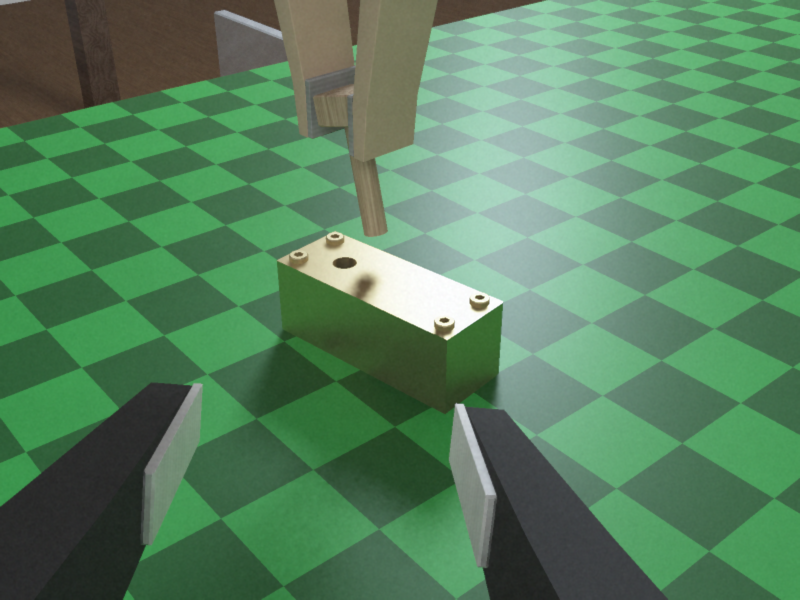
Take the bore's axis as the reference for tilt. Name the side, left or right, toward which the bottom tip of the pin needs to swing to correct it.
left

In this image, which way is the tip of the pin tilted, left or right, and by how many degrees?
Right, 9 degrees

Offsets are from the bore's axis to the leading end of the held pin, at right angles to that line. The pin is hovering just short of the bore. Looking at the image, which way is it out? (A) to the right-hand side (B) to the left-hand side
A

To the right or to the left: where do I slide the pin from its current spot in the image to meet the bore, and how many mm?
To the left, 11 mm

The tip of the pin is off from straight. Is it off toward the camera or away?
toward

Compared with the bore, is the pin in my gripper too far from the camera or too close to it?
It's too far from the camera.

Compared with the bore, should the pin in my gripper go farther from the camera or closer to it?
It should go closer to the camera.

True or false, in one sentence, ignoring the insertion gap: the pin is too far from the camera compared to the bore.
True, it is too far from the camera.
